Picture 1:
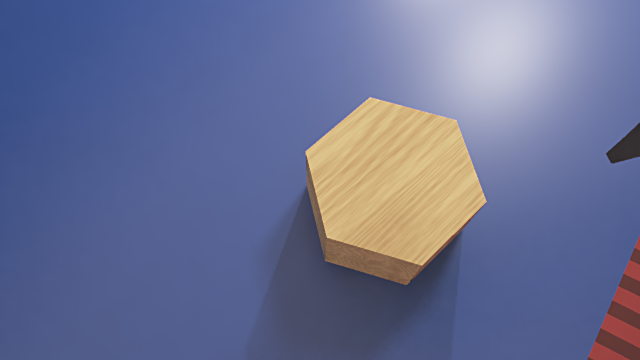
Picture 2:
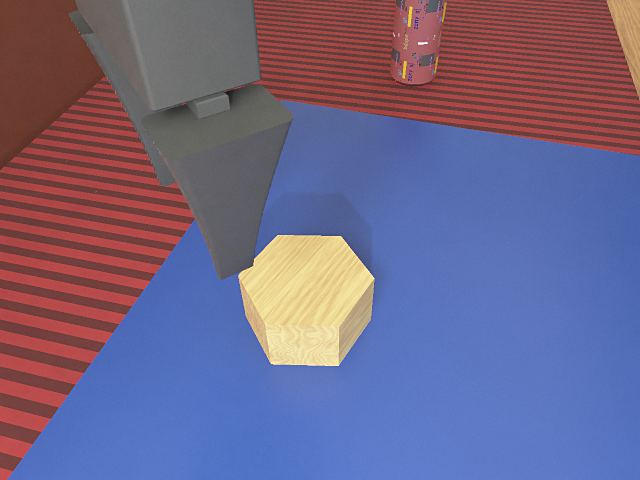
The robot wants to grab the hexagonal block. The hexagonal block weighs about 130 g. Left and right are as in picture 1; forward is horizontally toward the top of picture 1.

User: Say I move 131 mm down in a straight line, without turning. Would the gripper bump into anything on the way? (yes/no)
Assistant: yes
